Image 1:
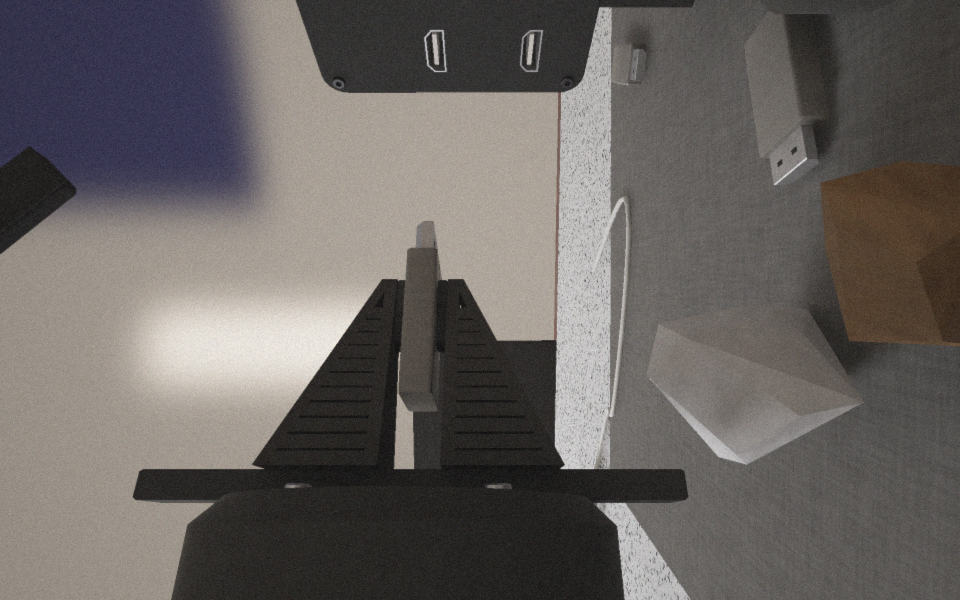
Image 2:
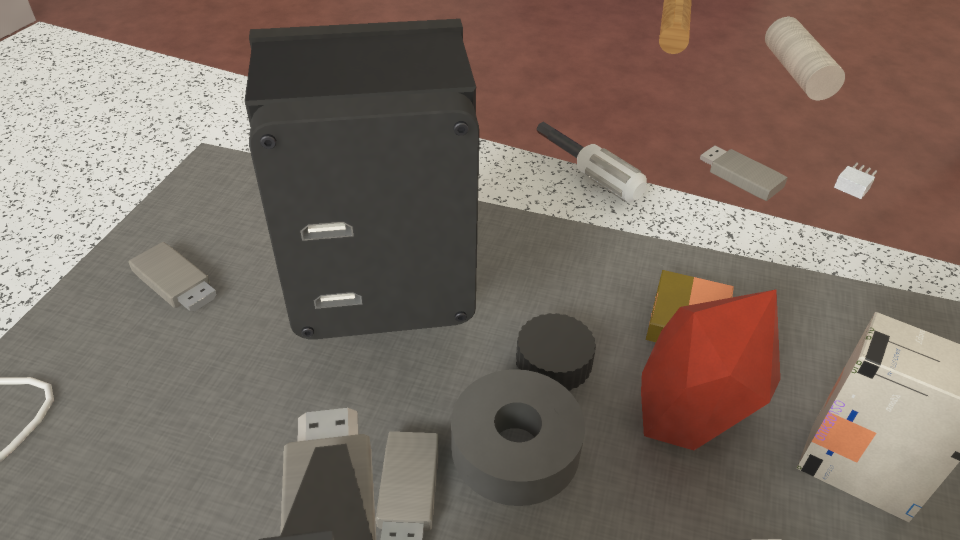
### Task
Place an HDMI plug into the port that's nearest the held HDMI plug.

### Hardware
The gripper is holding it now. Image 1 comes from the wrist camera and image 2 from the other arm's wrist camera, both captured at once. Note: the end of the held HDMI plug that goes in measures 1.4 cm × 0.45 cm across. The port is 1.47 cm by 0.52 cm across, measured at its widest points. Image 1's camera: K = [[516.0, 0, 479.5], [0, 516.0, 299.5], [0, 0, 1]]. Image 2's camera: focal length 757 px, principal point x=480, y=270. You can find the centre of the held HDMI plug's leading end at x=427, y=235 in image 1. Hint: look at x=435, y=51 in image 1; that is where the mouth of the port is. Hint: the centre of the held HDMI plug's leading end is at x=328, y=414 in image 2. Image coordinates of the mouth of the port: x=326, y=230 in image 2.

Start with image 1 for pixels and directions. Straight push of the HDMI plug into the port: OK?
Yes. It's lined up and straight, so guide it straight in.
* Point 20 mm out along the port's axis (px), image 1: x=433, y=98
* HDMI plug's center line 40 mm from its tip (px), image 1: x=420, y=382
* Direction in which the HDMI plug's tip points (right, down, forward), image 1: [0.00, -0.91, 0.42]
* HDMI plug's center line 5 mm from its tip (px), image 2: x=328, y=432
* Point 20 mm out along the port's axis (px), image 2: x=327, y=276
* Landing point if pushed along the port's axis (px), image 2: x=326, y=231
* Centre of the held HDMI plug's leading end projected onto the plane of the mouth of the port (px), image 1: x=435, y=52
